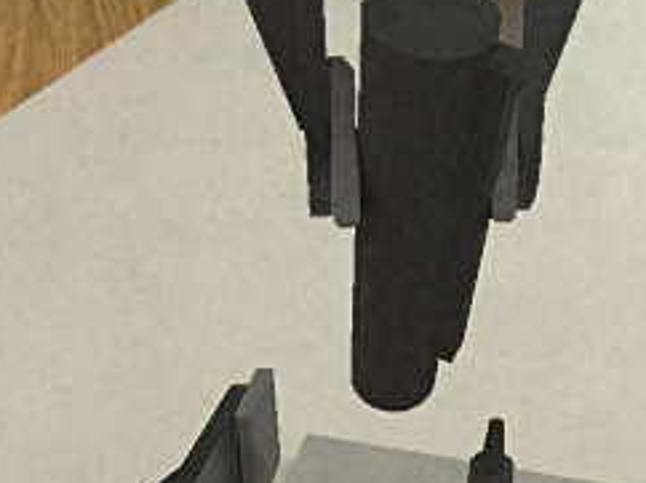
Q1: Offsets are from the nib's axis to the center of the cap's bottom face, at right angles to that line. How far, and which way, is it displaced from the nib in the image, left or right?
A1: 13.9 mm left
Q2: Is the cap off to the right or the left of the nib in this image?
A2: The left
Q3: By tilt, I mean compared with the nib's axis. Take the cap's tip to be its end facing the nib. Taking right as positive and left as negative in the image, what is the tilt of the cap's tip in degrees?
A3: -4°
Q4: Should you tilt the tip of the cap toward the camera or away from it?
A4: toward
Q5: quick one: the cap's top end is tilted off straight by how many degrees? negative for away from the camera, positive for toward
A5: +20°
